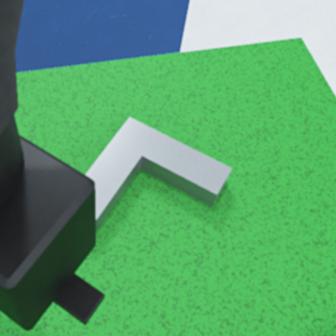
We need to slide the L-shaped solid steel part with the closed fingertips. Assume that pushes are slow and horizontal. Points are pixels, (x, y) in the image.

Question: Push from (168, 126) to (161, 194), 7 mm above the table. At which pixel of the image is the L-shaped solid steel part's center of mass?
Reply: (141, 171)

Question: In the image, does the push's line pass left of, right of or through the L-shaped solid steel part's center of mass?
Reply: Right of it

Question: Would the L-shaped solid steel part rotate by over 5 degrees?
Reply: Yes
